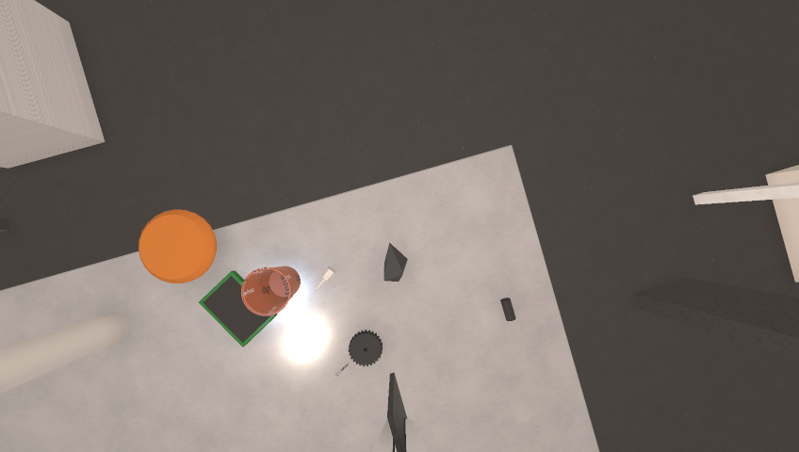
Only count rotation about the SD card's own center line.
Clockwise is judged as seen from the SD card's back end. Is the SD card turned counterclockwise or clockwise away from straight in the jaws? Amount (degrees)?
counterclockwise, 15.9°
